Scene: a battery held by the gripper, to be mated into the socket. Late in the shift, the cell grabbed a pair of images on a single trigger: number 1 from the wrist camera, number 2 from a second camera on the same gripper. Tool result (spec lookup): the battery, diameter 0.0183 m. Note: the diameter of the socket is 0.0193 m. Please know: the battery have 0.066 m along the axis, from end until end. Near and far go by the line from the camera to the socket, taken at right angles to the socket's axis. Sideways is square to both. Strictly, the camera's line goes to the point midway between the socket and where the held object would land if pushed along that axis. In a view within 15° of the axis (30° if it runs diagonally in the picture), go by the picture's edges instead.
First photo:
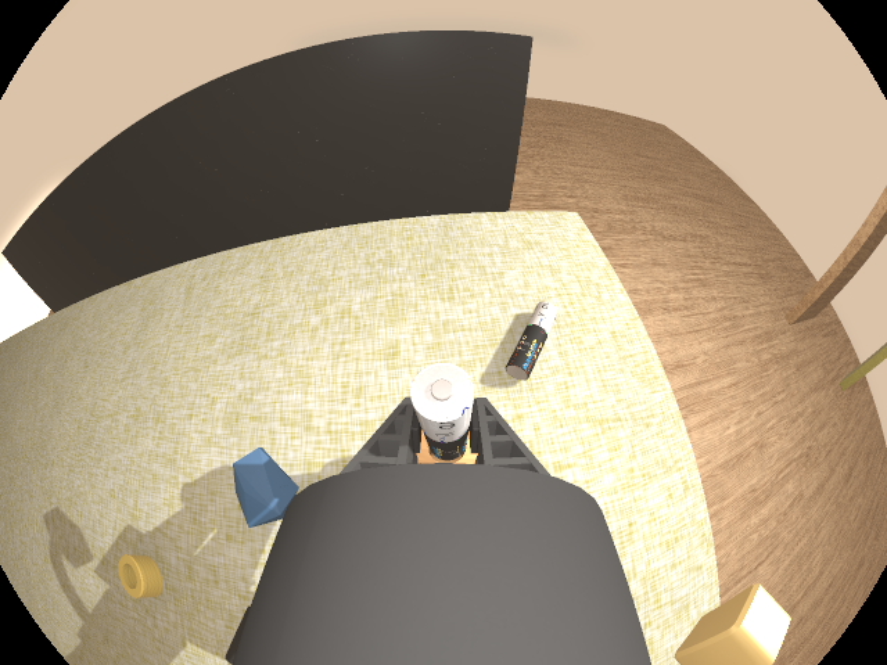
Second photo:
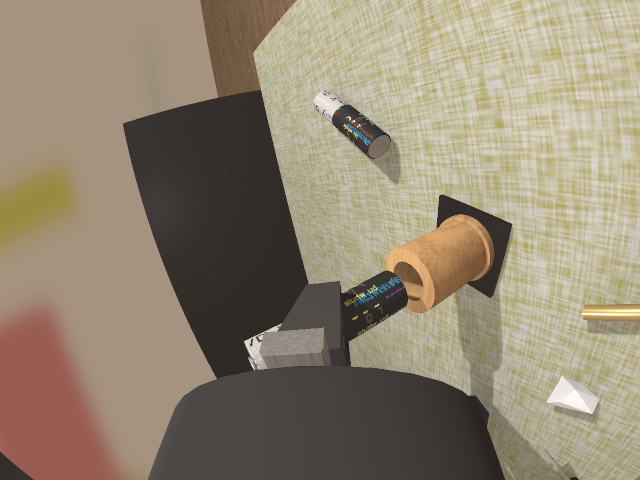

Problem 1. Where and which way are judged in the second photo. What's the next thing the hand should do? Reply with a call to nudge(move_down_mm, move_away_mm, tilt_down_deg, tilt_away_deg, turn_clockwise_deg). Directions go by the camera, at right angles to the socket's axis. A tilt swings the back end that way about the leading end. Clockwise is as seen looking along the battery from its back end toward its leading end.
nudge(0.1, 0.2, -1, -1, 0)
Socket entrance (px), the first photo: (447, 445)
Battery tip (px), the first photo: (447, 442)
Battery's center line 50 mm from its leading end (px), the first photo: (443, 408)
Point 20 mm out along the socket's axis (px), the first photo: (447, 436)
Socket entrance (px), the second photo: (408, 281)
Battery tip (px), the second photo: (394, 289)
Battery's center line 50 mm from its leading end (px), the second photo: (290, 346)
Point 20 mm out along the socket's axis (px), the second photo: (373, 301)
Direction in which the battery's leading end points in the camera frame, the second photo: [0.84, -0.36, 0.40]
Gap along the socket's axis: 8.6 mm
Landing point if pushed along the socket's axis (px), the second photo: (408, 281)
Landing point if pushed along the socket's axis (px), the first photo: (447, 445)
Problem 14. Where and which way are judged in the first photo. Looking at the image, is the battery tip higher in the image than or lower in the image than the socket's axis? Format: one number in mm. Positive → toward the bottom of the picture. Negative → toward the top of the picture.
0.0
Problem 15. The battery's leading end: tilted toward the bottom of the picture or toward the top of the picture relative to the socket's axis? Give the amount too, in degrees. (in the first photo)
0 degrees
